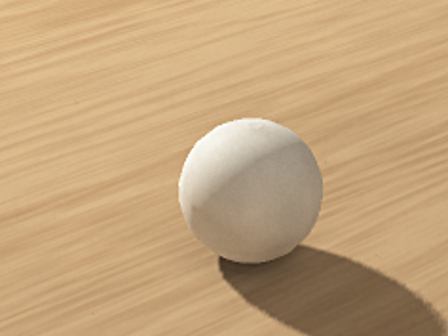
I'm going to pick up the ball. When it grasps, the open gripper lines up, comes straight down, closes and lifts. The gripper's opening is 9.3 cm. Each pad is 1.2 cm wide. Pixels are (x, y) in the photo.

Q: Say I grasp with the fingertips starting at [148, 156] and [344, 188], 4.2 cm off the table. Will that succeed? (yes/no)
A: yes
